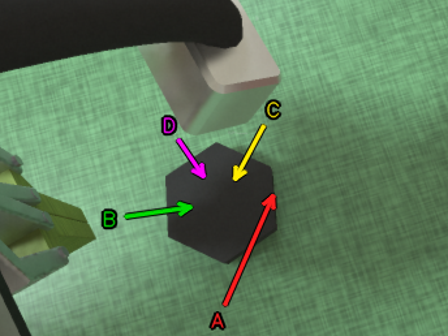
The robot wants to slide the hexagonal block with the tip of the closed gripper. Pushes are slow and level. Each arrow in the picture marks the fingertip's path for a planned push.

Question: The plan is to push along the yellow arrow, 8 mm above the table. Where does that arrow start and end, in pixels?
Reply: From [263, 126] to [235, 178]

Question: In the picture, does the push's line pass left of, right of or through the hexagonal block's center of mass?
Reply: Through it

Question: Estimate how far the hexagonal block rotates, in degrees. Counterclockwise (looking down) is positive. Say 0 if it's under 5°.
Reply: 0
